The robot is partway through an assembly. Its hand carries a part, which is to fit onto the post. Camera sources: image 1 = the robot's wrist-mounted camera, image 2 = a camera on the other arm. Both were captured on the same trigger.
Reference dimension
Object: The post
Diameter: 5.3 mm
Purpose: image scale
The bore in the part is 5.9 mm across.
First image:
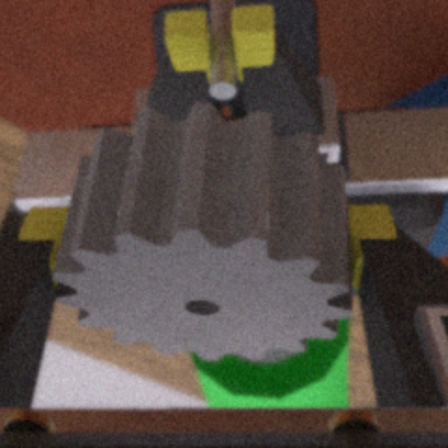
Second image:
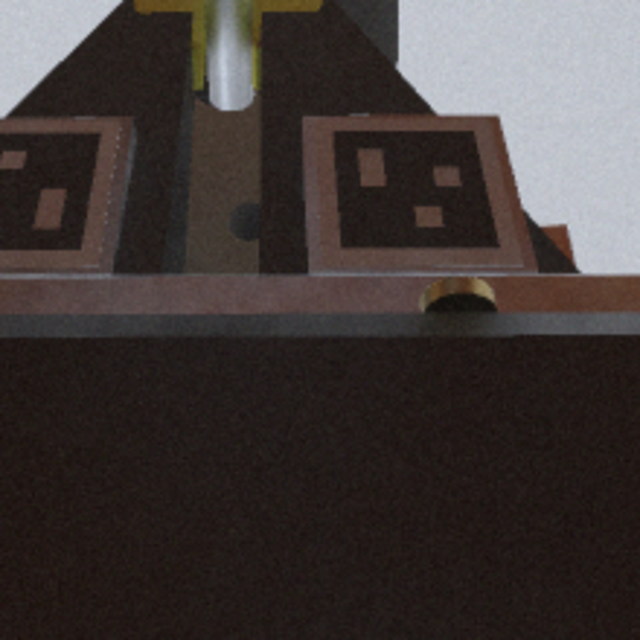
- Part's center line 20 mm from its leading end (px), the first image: (203, 293)
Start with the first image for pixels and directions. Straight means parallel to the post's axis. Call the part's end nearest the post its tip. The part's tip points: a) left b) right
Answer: b
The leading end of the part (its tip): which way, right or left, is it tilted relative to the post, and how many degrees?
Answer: Right, 4°
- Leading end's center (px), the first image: (212, 194)
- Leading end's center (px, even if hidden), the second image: (249, 221)
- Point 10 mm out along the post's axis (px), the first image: (222, 133)
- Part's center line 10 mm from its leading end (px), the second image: (254, 260)
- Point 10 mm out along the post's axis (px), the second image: (233, 153)
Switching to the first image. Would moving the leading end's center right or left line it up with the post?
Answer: Right
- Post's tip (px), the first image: (222, 91)
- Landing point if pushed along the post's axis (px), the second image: (246, 95)
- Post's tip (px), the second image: (231, 95)
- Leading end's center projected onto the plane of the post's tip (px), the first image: (213, 91)
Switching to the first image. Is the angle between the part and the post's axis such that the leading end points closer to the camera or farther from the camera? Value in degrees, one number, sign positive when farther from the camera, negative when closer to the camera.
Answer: +6
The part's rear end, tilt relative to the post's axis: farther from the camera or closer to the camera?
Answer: Closer
